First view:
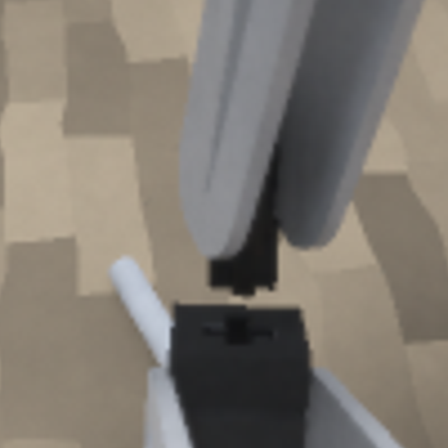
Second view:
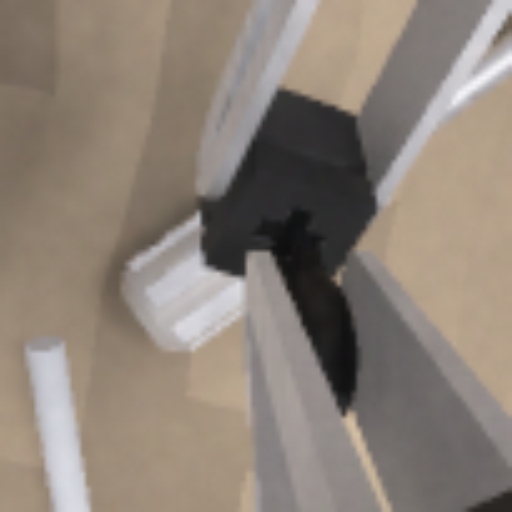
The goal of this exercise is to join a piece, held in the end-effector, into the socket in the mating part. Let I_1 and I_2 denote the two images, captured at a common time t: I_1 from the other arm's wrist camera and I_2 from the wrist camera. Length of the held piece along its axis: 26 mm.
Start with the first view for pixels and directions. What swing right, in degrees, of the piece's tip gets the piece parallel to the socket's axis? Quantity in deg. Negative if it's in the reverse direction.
0
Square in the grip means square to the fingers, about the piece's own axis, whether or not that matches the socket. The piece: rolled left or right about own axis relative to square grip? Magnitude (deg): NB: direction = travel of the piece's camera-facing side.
left, 22°
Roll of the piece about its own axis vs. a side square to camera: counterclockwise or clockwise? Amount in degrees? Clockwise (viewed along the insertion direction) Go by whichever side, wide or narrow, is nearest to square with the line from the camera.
Unclear from this view: probably between 7° clockwise and 25° counterclockwise. I'd look again from closer, or from another side.
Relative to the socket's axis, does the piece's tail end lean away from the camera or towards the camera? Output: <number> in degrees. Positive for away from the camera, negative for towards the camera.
0
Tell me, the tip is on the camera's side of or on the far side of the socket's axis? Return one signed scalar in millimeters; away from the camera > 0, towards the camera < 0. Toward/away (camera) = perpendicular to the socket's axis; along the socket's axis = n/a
-0.1
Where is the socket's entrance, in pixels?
x=238, y=330
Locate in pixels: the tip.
x=241, y=285
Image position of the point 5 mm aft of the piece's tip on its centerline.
x=243, y=246
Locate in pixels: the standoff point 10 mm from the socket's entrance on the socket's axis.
x=242, y=254
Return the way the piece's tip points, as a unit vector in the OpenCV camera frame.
[0.00, 0.93, 0.36]
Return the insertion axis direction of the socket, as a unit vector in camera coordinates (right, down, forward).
[0.01, 0.93, 0.36]
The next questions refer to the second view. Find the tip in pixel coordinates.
x=294, y=268
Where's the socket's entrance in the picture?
x=290, y=238
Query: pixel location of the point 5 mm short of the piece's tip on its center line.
x=298, y=295
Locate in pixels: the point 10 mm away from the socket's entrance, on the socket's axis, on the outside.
x=298, y=290
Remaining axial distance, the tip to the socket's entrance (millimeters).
6.0 mm
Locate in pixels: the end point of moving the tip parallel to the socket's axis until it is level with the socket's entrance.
x=290, y=237
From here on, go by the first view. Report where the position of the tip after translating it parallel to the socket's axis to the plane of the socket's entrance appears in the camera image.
x=239, y=330
